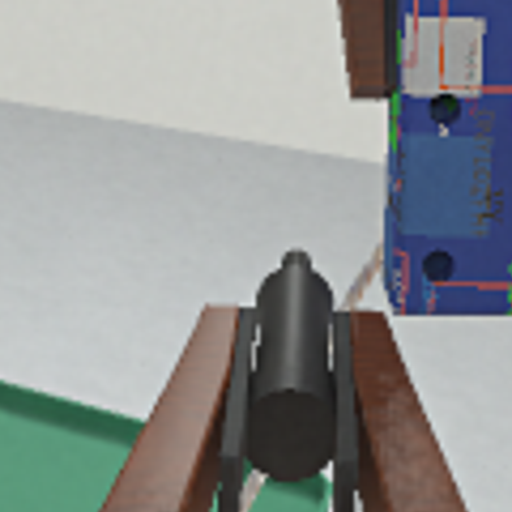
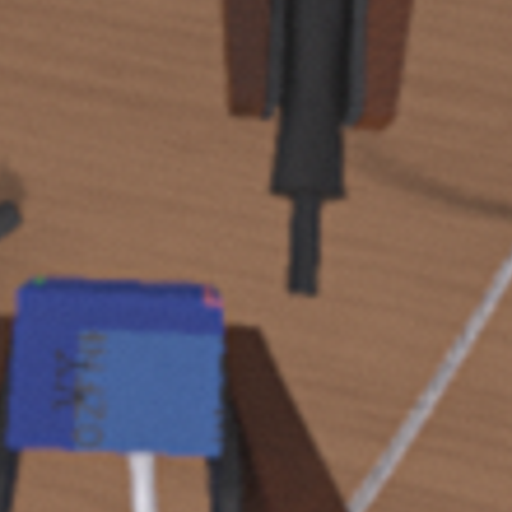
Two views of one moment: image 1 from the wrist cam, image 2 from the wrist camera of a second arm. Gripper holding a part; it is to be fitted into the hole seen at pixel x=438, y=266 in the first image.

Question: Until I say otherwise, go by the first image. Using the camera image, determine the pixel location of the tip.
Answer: (296, 263)
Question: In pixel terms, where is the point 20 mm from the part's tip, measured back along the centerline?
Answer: (294, 322)
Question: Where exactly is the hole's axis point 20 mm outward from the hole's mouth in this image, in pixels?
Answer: (462, 317)
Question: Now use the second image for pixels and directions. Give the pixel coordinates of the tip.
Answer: (302, 294)
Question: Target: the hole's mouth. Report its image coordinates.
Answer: (146, 290)
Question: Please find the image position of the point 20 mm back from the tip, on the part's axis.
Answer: (308, 154)
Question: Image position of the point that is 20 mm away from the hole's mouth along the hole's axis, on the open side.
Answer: (150, 148)
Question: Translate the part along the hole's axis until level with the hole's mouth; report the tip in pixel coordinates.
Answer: (302, 297)
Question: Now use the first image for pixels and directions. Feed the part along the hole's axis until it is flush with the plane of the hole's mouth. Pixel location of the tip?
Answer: (296, 262)
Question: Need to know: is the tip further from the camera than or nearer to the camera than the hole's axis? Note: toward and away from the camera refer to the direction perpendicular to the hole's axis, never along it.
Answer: nearer
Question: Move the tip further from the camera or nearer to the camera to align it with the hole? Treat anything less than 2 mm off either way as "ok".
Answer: further
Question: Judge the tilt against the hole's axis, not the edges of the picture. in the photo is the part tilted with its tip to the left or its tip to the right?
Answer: right
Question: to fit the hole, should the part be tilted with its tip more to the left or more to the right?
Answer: left
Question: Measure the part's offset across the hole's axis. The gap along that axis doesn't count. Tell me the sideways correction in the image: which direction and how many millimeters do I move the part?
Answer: Right, 21 mm
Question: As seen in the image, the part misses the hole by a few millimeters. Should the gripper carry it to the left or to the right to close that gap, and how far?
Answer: To the right, 21 mm
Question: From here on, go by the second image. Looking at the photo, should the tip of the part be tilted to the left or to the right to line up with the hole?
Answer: To the right.
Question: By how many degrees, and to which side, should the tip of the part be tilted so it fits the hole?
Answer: 3° to the right
